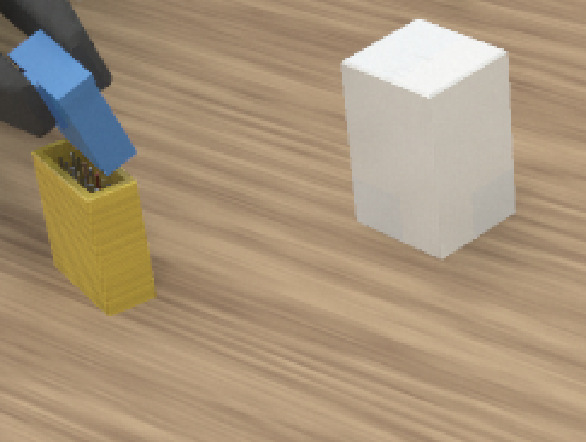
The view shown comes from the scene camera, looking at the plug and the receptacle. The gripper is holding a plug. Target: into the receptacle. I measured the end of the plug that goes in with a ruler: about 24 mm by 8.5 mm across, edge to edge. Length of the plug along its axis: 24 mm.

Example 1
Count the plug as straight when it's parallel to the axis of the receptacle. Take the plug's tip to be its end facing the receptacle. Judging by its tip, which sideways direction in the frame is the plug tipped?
Right
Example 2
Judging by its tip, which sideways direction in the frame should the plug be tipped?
Left
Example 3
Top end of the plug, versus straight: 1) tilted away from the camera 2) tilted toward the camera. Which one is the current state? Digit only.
2
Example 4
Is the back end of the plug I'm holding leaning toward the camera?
Yes.
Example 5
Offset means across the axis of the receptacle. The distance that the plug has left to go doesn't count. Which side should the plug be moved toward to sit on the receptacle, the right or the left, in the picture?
left
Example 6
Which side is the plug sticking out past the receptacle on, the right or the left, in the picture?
right
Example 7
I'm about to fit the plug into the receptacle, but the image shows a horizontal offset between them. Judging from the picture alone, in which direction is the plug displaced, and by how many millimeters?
Right, 4.2 mm.
